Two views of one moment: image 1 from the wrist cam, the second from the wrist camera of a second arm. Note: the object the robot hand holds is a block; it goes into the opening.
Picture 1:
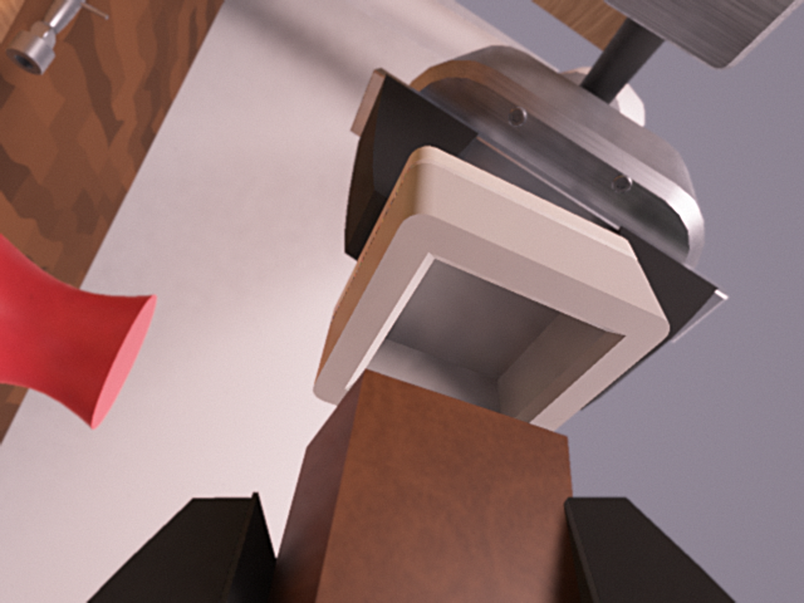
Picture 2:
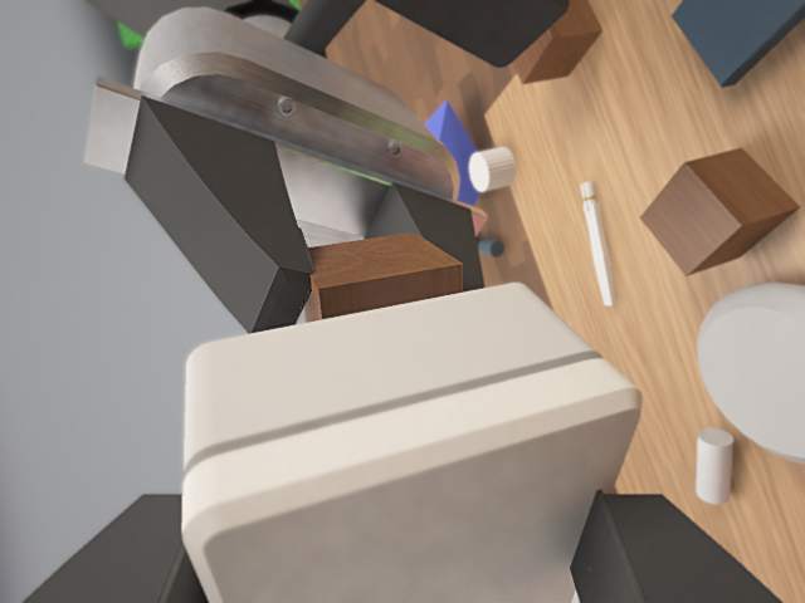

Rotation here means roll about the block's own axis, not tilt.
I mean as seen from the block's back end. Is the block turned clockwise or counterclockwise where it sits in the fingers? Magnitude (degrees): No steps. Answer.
clockwise, 24 deg
